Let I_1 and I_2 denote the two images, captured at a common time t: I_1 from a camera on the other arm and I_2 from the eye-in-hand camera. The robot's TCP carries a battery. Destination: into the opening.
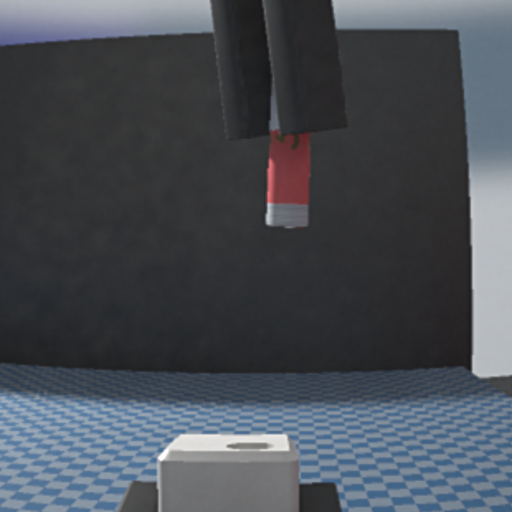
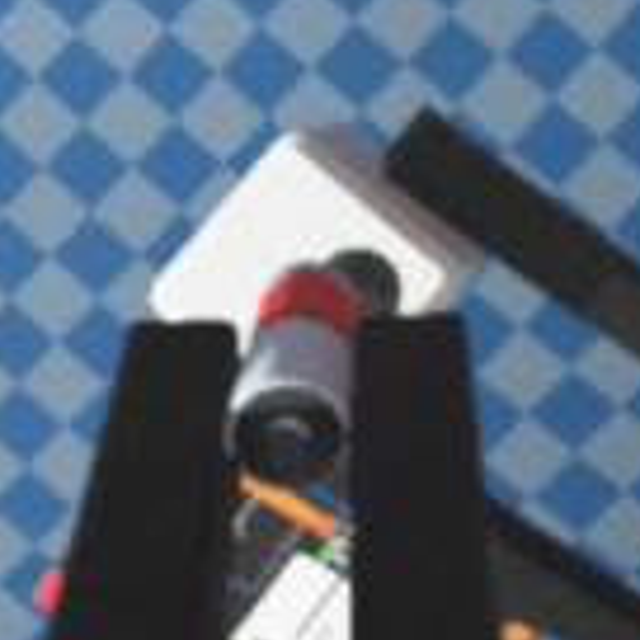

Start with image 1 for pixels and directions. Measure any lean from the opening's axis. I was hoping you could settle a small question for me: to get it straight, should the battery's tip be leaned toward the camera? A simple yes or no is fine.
Yes
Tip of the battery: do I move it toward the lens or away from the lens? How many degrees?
Toward the lens, 12°
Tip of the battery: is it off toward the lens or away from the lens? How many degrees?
Away from the lens, 12°
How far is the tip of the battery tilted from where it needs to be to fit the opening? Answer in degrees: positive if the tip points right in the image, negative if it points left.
-3°
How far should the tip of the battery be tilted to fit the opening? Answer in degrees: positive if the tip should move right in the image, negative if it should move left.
+3°
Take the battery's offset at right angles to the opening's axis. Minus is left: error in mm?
9.8 mm
